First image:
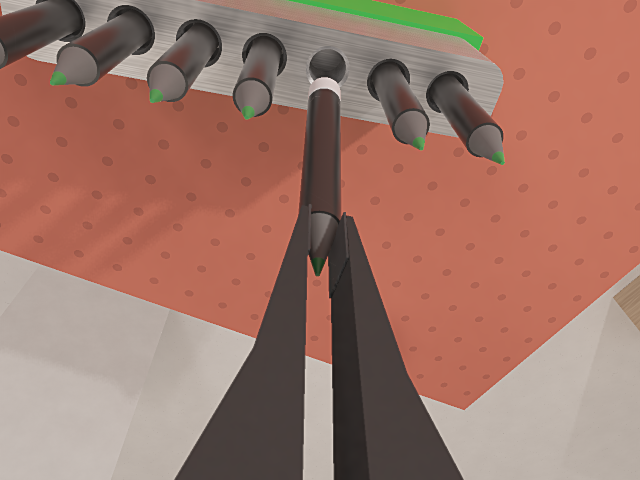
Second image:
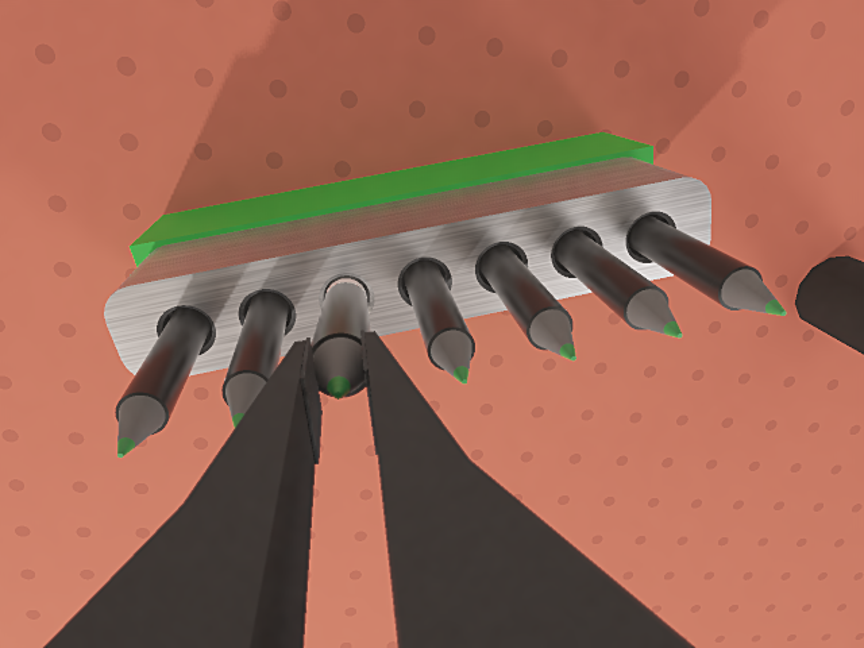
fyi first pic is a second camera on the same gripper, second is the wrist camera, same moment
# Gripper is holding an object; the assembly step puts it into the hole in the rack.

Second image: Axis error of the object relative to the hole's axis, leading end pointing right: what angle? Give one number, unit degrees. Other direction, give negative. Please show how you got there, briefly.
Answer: Leading end at (346, 298)
50 mm back along its center line: (343, 329)
If it were straight, that would be at (349, 364)
The difference has a component of 4.1 px left
At about 3.76 px/mm, that's 4.1 / 3.76 = 1.1 mm
Its back end leans asin(1.1 / 50) = 1° that way, so its leading end points right
=> +1
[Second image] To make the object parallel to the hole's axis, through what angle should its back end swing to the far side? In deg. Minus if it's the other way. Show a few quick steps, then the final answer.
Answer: If it were straight, the object would be seen about 21° from end-on
It's seen about 9° from end-on
Its back end leans 21 - 9 = 12° to the near side, so its leading end points to the far side
=> +12
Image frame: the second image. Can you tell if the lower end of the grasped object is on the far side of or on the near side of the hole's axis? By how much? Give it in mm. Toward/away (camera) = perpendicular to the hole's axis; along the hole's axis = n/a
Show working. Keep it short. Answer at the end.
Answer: The second image: leading end at (346, 298), hole at (346, 299)
The first image: leading end at (324, 91), hole at (327, 69)
Let g be the gap along the axis, d the offset away from the second image's camera, and s the offset to the right in the second image
s ≈ -0.2 mm
In the second image it looks -0.3 mm out along the axis: 0.36 g + 0.93 d = -0.3
In the first image it looks 8.9 mm out along the axis: 0.26 g - 0.84 d - 0.47 s = 8.9
Solving: g = 14.6 mm, d = -6.0 mm
=> near side, 6.0 mm
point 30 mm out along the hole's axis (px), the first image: (330, 89)
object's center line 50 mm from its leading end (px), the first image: (322, 158)
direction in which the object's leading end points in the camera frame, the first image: [0.03, -0.73, 0.69]
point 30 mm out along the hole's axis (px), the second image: (348, 332)
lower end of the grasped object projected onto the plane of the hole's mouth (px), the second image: (345, 284)
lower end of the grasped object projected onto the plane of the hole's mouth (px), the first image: (323, 81)
